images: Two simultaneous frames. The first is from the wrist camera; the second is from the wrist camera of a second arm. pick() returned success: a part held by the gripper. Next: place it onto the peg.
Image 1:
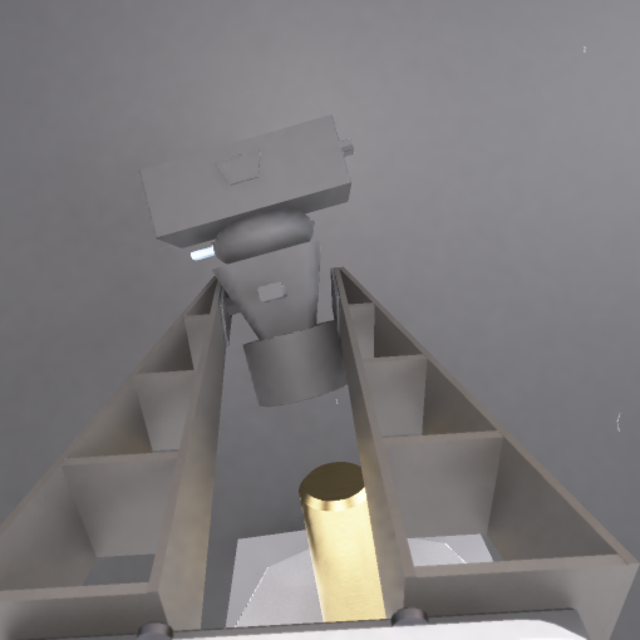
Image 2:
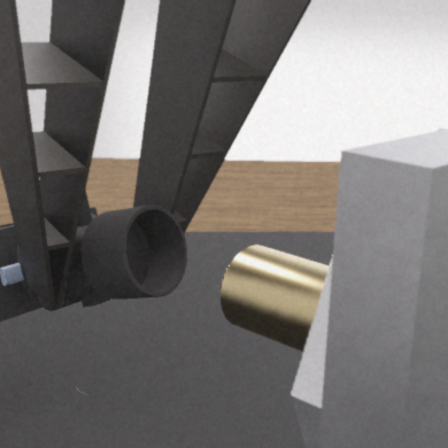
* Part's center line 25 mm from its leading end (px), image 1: [283, 311]
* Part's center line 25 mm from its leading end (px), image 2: [102, 256]
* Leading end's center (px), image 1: [305, 392]
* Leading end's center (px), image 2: [156, 250]

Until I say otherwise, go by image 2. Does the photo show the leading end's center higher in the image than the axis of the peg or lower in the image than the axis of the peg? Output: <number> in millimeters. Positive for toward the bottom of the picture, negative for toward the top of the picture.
-1.0

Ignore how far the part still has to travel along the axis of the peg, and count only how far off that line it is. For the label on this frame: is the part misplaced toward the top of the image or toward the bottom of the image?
Top
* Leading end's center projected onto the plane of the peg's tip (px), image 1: [322, 488]
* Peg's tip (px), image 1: [335, 480]
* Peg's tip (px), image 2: [244, 284]
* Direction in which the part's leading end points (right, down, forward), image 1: [0.26, 0.96, -0.08]
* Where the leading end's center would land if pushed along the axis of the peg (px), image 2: [234, 277]
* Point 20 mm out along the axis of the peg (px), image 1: [325, 423]

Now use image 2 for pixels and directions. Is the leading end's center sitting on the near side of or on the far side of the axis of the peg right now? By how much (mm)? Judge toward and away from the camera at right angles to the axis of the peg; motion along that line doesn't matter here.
5.4 mm to the near side

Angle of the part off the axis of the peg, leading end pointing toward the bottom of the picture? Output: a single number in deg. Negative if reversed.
-18

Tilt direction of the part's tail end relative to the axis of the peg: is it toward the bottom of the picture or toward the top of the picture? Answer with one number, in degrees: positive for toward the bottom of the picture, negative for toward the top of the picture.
18
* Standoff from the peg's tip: 33.0 mm
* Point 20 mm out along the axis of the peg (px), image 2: [196, 267]
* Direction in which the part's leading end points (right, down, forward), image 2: [0.80, -0.05, -0.59]

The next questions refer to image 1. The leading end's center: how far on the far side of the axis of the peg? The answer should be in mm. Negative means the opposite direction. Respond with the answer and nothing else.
-3.0

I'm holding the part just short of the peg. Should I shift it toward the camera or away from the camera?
I should shift it away from the camera.

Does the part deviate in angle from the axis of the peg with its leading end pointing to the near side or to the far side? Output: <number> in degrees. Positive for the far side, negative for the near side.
-17
